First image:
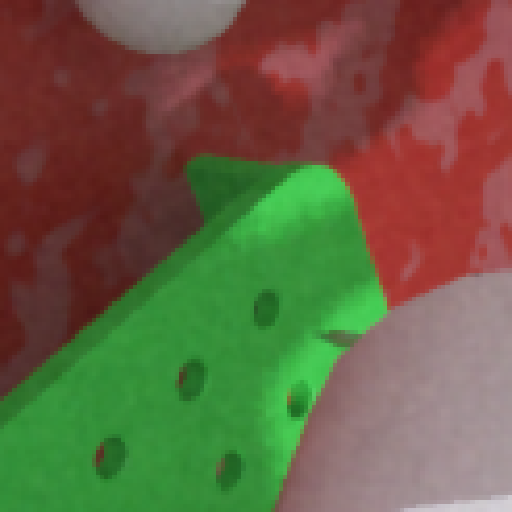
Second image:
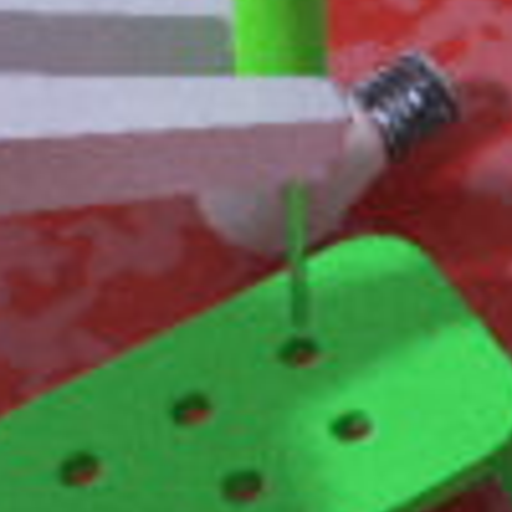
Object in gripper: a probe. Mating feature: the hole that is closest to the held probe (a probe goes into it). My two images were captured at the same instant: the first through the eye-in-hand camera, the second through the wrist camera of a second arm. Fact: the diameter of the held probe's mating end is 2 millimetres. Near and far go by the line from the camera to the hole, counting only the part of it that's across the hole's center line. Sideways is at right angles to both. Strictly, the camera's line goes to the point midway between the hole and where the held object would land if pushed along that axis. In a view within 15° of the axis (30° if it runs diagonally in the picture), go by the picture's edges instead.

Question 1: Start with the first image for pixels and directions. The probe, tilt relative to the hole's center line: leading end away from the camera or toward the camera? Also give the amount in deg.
Can't tell exactly from this view: somewhere between 46° toward and 5° toward. I'd look again from closer, or from another side.

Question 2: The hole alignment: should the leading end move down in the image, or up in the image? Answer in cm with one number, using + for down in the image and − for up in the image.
-0.2

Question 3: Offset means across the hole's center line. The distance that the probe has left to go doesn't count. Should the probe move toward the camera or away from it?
toward

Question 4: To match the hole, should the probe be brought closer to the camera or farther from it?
Closer

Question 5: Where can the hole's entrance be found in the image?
(268, 310)

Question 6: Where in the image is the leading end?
(315, 334)

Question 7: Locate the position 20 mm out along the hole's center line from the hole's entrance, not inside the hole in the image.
(413, 338)

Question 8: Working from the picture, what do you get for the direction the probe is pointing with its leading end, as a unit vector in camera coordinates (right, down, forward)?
[-0.93, -0.17, 0.31]

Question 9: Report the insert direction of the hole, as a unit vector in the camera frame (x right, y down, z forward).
[-0.87, -0.16, 0.47]

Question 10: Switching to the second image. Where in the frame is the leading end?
(301, 332)

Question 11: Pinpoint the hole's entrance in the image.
(299, 350)

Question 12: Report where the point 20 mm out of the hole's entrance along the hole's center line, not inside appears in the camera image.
(258, 237)

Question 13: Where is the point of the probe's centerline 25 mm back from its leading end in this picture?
(290, 190)

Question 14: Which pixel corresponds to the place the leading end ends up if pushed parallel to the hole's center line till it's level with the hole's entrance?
(312, 362)

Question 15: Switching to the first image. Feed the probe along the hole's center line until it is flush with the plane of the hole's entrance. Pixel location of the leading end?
(277, 326)

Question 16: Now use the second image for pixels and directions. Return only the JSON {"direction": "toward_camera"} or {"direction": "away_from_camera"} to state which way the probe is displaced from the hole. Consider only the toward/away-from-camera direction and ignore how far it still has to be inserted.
{"direction": "toward_camera"}

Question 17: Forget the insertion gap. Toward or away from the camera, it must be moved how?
Away from the camera
